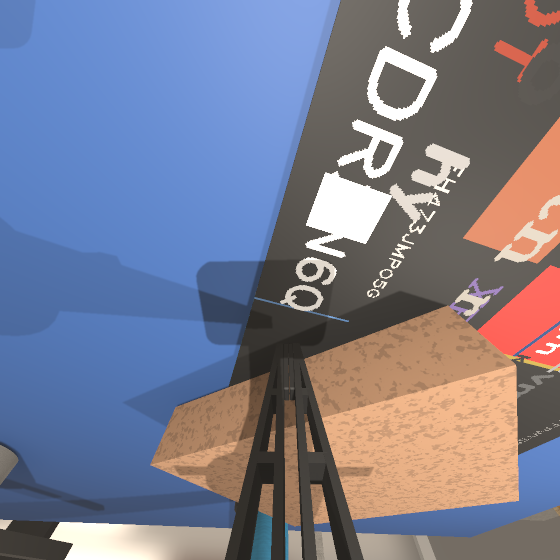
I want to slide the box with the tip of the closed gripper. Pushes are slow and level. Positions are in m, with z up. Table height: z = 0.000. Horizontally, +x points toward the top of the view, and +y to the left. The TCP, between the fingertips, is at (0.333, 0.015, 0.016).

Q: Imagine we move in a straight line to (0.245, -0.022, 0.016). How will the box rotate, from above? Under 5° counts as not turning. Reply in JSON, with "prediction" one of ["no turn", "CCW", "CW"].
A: {"prediction": "no turn"}

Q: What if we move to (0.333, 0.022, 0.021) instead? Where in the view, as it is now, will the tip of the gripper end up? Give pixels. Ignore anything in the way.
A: (273, 356)

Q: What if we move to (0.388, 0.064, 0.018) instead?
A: (164, 253)

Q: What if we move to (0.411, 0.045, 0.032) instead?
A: (179, 194)

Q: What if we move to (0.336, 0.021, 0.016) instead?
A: (277, 346)
